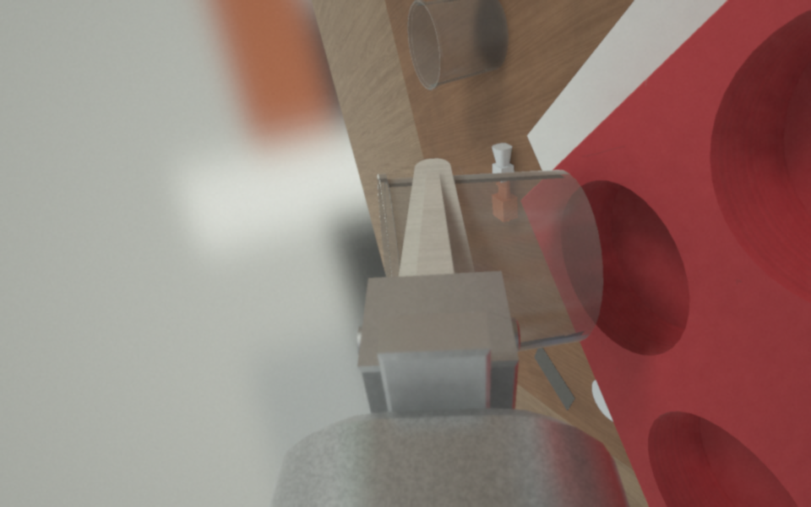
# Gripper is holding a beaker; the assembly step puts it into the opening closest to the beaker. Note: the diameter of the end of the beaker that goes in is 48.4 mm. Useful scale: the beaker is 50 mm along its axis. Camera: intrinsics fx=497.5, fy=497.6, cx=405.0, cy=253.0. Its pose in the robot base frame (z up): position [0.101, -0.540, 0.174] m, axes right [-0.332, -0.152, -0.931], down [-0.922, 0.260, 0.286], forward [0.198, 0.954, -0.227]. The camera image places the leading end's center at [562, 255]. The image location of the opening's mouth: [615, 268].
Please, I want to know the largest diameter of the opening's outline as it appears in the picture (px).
186
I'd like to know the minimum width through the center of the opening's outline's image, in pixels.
111
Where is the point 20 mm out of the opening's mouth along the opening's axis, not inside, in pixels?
[554, 289]
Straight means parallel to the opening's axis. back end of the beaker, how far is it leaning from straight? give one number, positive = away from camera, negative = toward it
+7°
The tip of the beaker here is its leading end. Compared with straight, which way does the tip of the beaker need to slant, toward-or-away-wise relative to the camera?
Away from the camera
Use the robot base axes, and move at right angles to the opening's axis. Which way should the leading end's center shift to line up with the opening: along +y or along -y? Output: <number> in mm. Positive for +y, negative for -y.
-1.3
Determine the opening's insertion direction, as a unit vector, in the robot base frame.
[0.00, 0.00, -1.00]
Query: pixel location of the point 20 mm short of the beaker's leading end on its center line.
[493, 263]
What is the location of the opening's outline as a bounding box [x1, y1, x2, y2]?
[561, 180, 689, 355]
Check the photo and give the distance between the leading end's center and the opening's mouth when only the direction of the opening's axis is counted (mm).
12.9
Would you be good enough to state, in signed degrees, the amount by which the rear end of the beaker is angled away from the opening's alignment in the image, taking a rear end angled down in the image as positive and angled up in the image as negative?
-12°
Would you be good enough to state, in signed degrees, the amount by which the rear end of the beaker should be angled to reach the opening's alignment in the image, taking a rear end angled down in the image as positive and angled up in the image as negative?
+12°
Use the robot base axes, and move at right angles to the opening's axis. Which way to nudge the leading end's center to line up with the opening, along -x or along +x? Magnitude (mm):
8.3 mm -x
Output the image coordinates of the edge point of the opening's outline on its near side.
[678, 250]
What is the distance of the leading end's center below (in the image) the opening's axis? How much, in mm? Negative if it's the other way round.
-8.2
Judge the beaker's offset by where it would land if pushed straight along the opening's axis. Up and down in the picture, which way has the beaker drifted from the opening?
Up
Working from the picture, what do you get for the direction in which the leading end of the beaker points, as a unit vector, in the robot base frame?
[-0.22, -0.11, -0.97]
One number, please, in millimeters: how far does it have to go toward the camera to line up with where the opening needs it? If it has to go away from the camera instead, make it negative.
+1.8 mm
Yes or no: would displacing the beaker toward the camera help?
Yes
